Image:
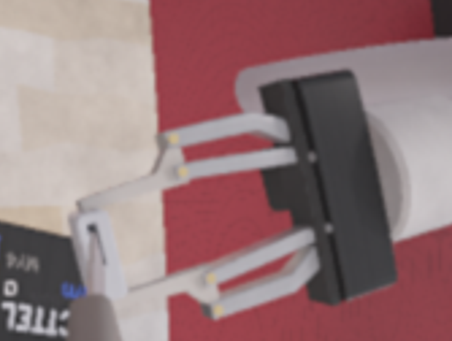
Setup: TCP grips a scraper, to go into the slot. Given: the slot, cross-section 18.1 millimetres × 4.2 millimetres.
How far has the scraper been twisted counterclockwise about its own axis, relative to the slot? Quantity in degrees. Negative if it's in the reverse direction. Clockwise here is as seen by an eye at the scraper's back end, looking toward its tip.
1
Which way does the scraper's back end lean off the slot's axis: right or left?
Left
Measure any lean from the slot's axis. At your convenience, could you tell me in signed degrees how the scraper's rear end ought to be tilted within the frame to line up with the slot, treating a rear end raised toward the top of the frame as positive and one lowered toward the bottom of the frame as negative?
+15°
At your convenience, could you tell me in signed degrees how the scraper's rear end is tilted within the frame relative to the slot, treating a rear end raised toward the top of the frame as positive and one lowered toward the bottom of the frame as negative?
-15°
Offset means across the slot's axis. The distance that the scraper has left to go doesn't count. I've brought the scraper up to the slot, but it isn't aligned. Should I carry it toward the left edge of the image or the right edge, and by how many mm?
The right edge, 2.8 mm
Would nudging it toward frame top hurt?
Yes
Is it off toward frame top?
Yes
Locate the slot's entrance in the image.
[96, 245]
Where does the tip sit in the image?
[97, 245]
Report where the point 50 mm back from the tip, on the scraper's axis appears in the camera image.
[97, 299]
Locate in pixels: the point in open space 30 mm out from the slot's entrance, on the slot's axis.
[105, 251]
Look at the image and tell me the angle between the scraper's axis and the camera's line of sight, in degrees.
19°
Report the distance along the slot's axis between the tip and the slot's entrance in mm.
Can't tell exactly from nearly end-on: about 13 to 42 mm. A side view would help.
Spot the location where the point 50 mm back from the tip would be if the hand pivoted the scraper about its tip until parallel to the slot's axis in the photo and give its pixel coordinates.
[116, 258]
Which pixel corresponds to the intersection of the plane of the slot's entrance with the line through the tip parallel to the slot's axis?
[89, 240]
